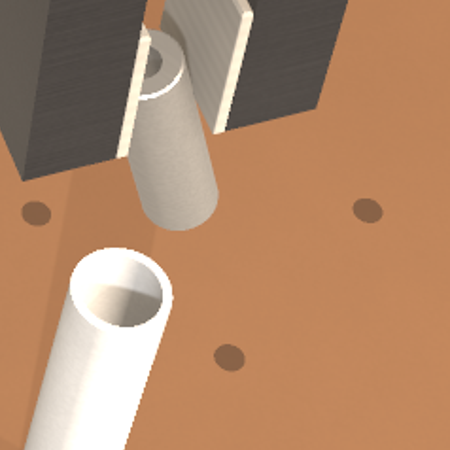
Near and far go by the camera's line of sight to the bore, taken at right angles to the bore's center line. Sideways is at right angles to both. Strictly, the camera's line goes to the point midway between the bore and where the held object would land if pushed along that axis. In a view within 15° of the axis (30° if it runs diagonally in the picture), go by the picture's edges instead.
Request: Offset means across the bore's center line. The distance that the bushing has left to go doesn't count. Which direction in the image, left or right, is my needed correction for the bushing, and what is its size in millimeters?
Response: Left, 3 mm
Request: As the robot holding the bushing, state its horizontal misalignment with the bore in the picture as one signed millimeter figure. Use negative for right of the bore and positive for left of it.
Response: -3 mm
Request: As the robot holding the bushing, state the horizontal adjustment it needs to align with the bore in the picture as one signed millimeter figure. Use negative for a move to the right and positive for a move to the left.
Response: +3 mm
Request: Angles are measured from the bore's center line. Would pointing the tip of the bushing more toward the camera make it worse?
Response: No
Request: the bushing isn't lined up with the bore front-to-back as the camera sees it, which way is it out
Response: forward, toward the camera
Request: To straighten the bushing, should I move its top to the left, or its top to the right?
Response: Top to the right
